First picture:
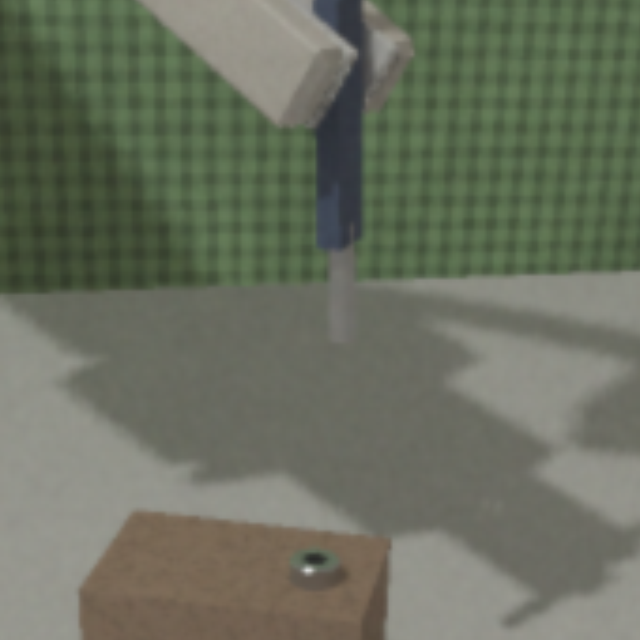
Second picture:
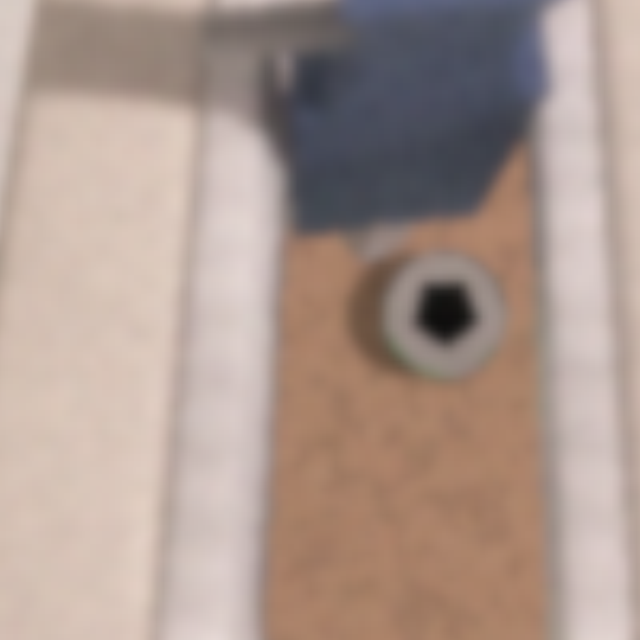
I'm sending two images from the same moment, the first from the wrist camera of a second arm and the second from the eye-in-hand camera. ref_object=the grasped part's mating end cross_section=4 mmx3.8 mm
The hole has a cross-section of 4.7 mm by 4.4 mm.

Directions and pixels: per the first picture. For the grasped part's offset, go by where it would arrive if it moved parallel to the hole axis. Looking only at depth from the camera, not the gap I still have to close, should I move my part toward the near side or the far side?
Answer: Toward the near side.
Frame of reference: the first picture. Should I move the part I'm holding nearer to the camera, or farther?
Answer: I should move it nearer.
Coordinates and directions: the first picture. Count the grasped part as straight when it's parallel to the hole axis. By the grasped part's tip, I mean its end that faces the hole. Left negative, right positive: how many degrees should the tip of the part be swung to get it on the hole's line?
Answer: -2°
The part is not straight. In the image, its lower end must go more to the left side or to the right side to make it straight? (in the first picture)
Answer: left
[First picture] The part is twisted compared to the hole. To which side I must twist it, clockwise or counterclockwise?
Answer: Counterclockwise
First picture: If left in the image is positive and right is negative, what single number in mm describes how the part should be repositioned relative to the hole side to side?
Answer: +3 mm
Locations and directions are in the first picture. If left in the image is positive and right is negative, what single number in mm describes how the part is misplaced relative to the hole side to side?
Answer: -3 mm
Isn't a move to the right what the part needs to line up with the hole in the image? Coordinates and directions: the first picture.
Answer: No
